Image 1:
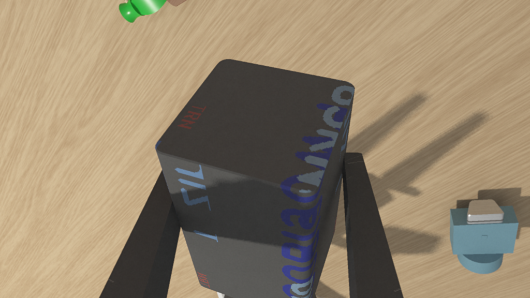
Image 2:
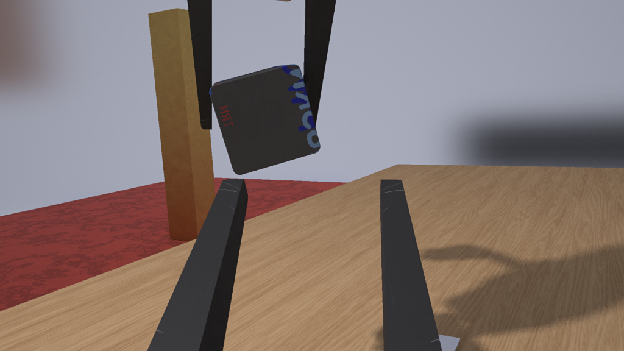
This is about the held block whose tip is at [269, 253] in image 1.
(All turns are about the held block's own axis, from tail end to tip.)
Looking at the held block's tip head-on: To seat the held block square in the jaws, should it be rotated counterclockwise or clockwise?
Clockwise
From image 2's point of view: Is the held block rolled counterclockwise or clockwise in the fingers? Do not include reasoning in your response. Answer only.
Counterclockwise
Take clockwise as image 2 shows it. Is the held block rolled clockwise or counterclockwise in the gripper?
Counterclockwise
